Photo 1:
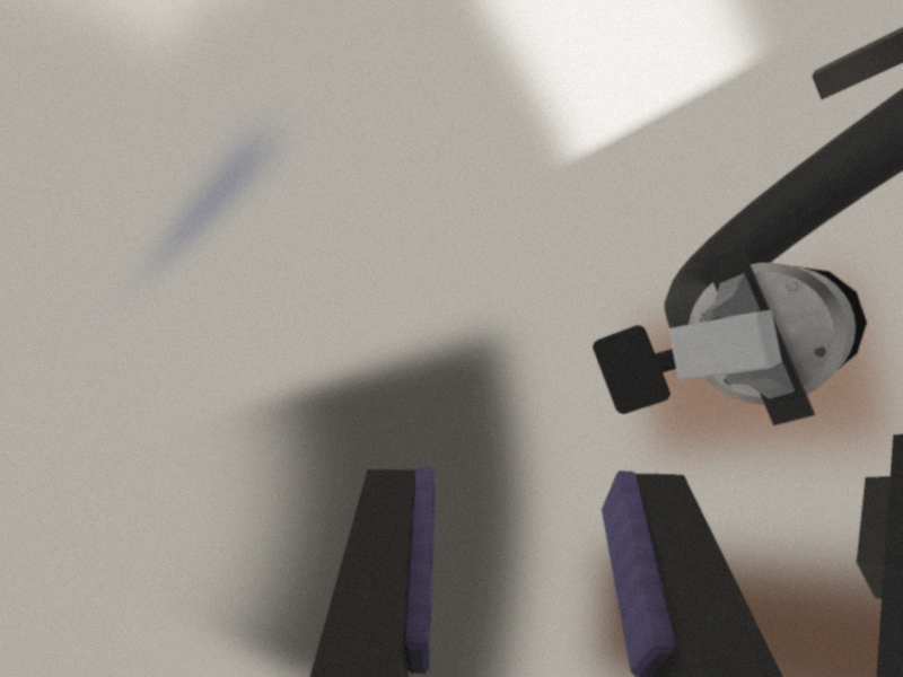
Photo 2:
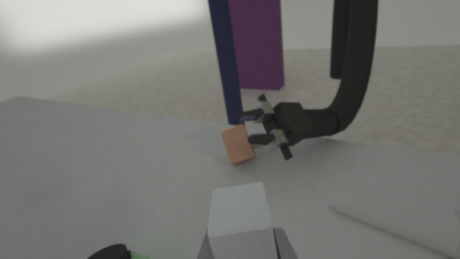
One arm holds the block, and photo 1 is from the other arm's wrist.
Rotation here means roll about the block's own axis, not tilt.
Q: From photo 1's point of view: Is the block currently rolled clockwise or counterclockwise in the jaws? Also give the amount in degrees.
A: clockwise, 10.8 degrees
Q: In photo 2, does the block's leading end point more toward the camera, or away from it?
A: away
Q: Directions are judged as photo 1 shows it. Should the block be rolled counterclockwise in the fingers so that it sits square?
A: yes
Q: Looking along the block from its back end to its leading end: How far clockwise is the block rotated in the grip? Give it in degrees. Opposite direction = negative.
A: -10.8
